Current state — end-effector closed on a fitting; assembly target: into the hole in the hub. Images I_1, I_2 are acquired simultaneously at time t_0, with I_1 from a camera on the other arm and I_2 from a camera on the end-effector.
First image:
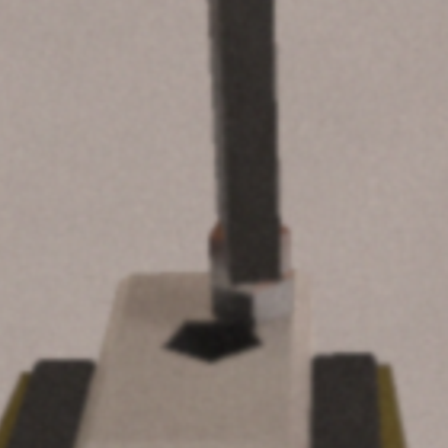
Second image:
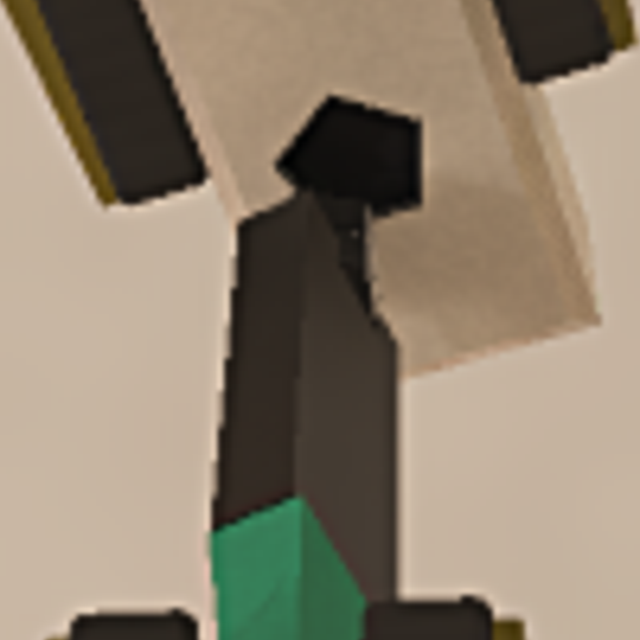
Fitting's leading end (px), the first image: (250, 309)
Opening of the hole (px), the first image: (213, 339)
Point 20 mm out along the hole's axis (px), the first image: (201, 147)
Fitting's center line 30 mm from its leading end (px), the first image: (240, 19)
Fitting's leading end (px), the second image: (322, 240)
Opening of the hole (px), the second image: (354, 164)
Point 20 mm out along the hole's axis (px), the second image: (356, 320)
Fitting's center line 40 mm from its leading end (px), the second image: (305, 588)
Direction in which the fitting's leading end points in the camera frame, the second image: [0.06, -0.53, 0.85]
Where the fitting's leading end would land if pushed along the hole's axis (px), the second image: (322, 231)
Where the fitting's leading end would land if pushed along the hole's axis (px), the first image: (251, 319)
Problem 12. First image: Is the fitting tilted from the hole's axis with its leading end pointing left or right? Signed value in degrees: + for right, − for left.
-1
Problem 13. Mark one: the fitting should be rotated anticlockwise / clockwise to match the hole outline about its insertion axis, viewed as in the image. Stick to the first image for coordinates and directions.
clockwise
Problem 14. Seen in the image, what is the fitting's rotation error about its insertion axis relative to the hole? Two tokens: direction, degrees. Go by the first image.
anticlockwise 9
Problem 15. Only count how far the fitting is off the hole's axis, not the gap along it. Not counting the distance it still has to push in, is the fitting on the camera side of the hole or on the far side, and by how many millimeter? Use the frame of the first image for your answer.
On the far side, 3.7 mm.
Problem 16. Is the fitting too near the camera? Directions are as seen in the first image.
No
